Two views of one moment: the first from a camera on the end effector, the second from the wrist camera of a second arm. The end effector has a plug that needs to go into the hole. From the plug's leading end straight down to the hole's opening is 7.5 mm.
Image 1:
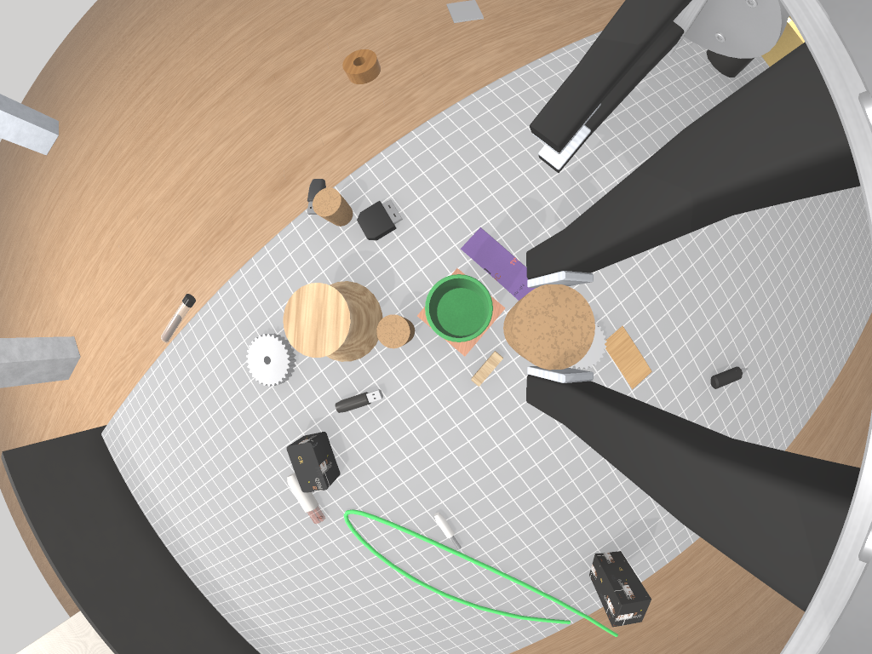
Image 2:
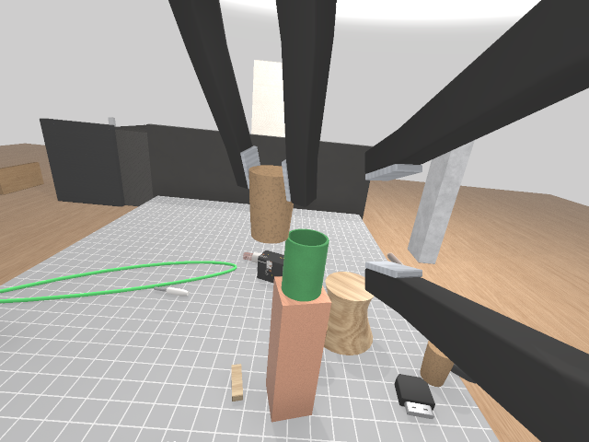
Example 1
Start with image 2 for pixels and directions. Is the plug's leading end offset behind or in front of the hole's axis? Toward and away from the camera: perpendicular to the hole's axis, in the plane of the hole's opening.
In front
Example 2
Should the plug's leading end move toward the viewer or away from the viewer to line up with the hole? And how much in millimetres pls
18.6 mm away
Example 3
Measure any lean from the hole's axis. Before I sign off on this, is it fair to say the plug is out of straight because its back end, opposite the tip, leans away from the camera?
No
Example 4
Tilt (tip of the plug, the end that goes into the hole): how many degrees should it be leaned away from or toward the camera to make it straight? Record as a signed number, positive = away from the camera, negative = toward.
-1.9°
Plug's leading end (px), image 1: (530, 328)
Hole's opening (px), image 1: (458, 308)
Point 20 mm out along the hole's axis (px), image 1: (457, 305)
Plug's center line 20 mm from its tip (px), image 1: (541, 327)
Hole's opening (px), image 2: (307, 237)
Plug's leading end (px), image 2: (269, 234)
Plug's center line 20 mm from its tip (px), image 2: (271, 202)
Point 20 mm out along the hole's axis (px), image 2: (311, 208)
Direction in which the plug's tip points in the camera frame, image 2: [-0.08, 0.92, 0.39]
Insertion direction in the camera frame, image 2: [-0.09, 0.93, 0.36]
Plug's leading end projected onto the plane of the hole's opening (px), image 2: (269, 246)
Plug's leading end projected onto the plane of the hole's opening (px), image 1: (527, 327)
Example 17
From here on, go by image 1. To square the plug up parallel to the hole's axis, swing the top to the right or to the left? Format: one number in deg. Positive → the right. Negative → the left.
-1.9
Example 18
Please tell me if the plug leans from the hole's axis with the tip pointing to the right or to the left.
Left
